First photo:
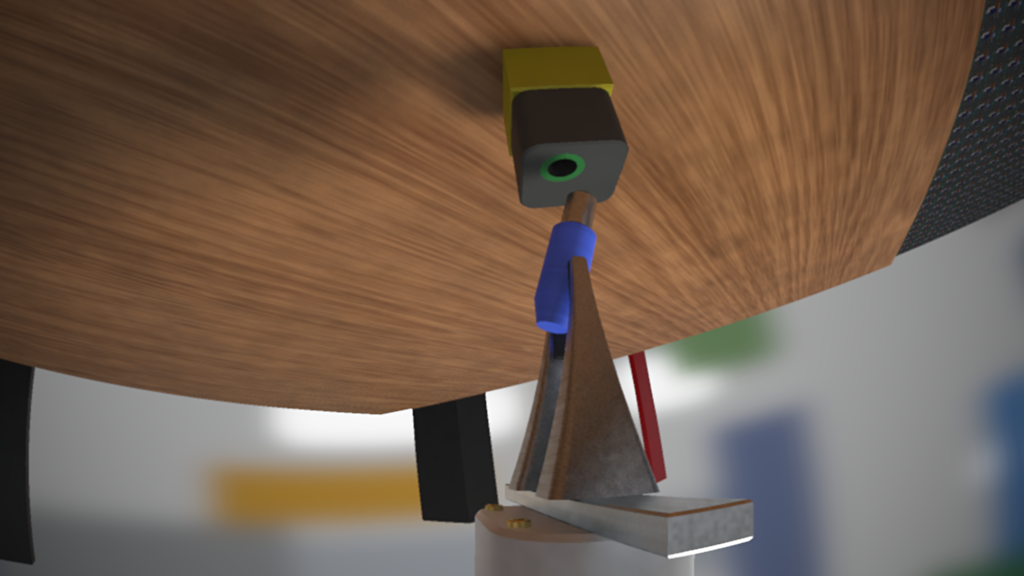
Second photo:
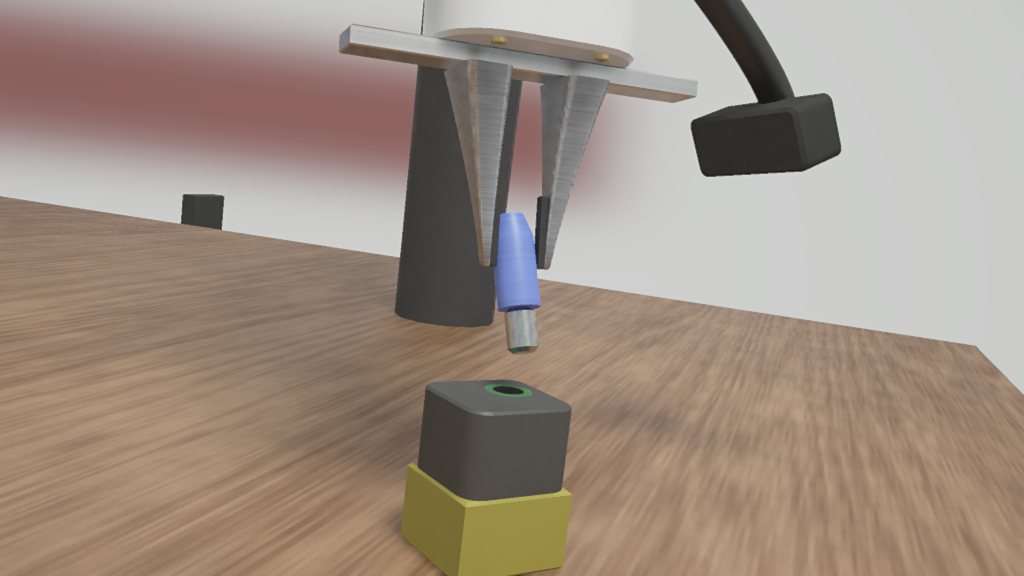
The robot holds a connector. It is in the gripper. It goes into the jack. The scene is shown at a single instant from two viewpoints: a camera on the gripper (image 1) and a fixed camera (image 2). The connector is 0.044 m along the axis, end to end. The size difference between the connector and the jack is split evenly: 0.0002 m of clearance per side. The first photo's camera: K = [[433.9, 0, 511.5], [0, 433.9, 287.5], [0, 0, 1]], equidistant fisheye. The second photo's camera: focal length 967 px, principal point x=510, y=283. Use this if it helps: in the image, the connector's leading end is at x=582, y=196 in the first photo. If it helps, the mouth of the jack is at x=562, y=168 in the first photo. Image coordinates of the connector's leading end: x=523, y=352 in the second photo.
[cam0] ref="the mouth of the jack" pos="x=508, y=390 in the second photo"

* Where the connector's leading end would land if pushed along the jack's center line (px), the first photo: x=574, y=164
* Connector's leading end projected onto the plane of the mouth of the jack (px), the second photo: x=518, y=393

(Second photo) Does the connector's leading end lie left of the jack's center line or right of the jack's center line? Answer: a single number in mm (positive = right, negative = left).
3

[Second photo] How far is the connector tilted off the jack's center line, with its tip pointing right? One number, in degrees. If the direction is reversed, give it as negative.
12

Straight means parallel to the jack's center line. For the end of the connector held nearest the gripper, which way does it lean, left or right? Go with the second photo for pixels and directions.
left

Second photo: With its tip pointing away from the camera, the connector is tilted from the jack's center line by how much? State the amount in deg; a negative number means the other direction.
-18

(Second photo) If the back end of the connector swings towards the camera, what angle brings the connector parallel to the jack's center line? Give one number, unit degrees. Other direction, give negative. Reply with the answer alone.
18
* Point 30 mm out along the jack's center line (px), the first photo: x=580, y=247

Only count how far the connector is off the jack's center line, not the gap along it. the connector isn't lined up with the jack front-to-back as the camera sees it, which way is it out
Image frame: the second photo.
forward, toward the camera

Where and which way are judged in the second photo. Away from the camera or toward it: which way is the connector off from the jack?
toward
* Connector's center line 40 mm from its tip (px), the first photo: x=555, y=314
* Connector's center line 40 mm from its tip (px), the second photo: x=511, y=227
